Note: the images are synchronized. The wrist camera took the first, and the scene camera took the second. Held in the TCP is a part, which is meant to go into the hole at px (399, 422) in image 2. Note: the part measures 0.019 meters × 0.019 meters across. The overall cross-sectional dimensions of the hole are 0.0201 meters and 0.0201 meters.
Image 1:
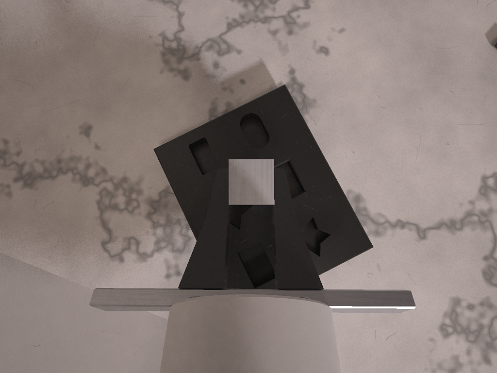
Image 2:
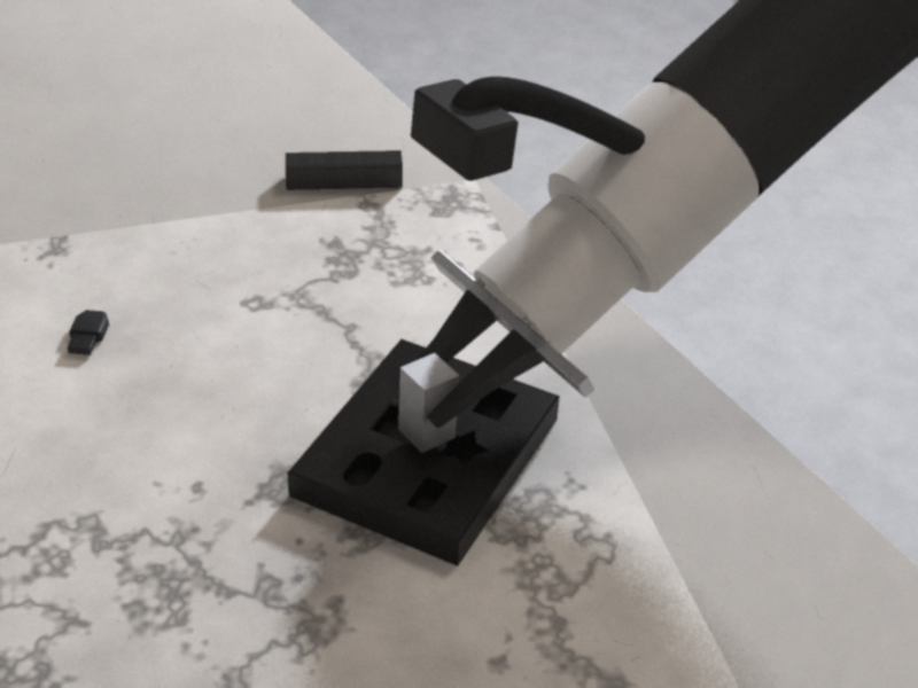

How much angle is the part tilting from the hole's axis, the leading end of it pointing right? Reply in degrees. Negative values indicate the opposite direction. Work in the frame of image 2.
-1

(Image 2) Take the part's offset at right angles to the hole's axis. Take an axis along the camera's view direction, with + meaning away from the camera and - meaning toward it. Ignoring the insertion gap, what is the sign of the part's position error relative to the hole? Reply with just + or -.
-

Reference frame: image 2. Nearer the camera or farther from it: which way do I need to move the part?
Farther from it.

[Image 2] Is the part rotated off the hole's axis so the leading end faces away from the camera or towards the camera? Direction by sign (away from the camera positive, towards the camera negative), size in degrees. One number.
-2

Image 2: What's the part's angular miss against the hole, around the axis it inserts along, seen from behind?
27 degrees clockwise

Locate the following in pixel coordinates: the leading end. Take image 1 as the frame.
[250, 187]

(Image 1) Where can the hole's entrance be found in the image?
[281, 183]

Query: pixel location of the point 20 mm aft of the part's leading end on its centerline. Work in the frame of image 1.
[251, 185]

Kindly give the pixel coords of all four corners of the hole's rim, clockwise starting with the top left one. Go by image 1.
[258, 175], [289, 160], [305, 190], [274, 206]

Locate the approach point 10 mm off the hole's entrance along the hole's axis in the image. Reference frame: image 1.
[283, 180]

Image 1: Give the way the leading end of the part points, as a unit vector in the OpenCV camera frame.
[0.00, 0.07, 1.00]

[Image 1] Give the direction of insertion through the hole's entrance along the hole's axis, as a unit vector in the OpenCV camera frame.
[0.02, 0.10, 0.99]

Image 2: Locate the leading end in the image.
[426, 433]

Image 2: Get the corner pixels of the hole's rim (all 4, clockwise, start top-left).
[391, 403], [427, 417], [407, 443], [370, 428]

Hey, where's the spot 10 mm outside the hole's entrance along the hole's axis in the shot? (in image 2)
[399, 407]

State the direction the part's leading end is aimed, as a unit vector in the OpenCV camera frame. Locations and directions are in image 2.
[-0.05, 0.78, 0.63]

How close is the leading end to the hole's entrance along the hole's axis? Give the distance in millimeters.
5 mm

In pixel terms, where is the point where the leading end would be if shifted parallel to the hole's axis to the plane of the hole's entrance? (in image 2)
[426, 441]

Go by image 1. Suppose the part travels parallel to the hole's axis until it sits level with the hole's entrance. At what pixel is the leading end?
[251, 188]
